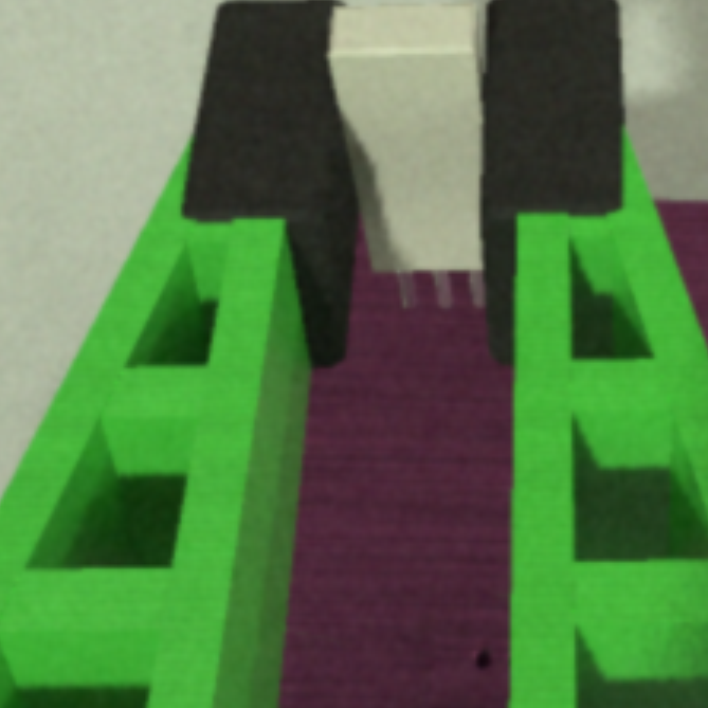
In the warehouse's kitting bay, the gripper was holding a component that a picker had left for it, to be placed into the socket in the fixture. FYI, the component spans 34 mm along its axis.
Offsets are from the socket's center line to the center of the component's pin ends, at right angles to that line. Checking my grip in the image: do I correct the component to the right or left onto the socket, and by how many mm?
Right, 3.0 mm

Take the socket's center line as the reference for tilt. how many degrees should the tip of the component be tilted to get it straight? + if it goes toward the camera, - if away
+8°

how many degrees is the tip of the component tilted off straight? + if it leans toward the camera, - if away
-8°

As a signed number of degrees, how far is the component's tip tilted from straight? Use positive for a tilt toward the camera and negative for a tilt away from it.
-8°

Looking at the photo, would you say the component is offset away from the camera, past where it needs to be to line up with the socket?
Yes
